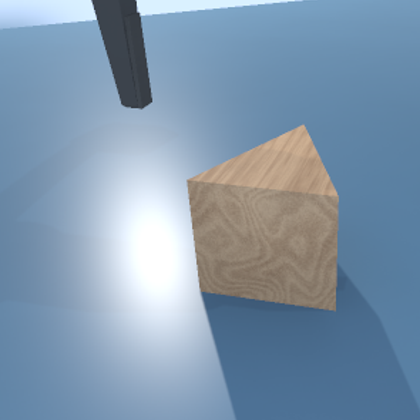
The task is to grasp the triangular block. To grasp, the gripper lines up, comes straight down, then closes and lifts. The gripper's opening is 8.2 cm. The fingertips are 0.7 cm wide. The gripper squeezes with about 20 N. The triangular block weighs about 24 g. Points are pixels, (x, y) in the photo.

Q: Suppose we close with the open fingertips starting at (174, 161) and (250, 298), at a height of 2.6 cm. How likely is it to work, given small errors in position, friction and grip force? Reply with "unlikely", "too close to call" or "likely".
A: too close to call
